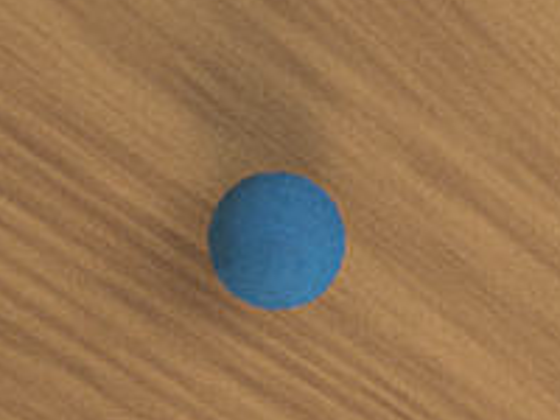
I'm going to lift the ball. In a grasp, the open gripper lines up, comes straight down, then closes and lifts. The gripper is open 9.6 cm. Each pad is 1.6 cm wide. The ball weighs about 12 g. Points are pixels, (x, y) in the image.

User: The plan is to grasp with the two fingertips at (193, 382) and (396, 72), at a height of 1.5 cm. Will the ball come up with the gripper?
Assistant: Yes.
